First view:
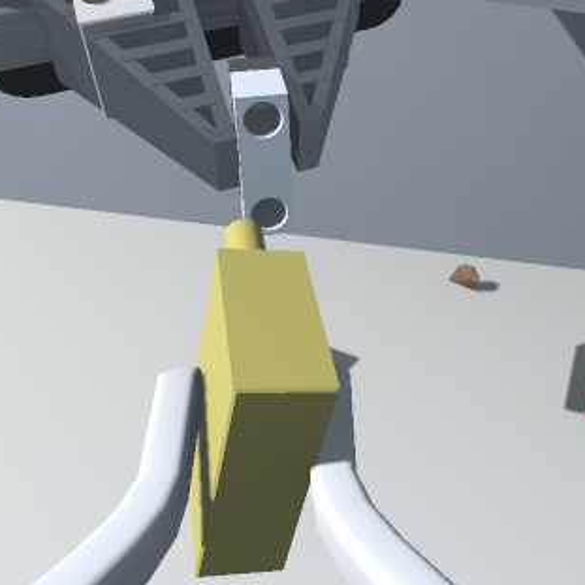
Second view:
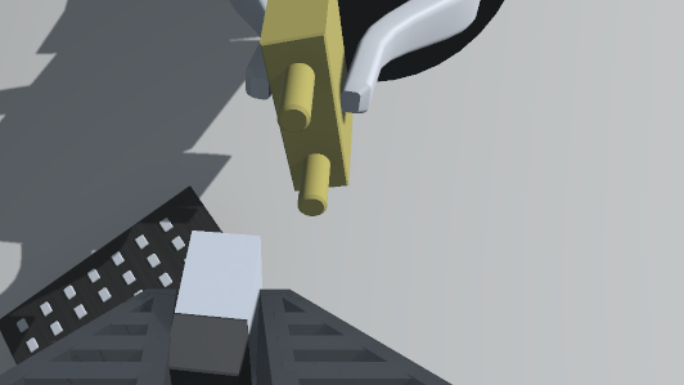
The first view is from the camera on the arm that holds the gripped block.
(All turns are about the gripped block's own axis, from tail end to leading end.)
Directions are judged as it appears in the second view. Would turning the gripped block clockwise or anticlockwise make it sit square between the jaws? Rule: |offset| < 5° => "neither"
Clockwise

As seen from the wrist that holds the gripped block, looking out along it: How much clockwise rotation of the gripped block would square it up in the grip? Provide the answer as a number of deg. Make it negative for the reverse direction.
-12

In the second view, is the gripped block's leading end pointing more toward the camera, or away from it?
Toward
